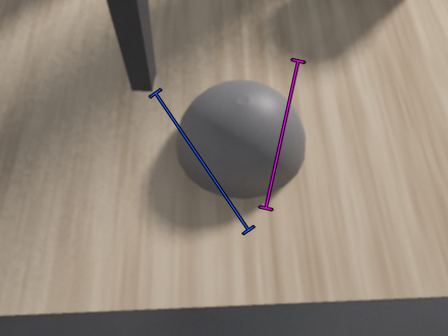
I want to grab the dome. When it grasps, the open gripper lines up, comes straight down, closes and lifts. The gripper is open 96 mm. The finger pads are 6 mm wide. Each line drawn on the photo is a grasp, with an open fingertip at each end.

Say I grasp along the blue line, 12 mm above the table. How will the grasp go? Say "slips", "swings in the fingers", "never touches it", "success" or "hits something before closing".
slips
